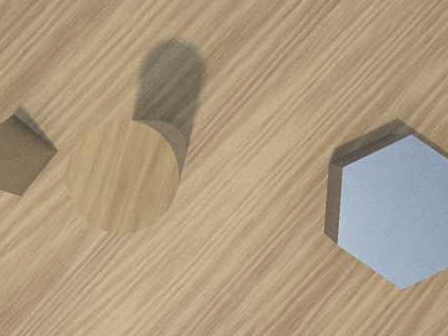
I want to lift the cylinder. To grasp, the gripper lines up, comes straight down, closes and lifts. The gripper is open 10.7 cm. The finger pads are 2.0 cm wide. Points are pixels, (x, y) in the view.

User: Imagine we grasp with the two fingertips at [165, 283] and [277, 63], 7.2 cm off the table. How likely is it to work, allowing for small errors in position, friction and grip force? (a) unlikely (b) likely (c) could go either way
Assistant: a
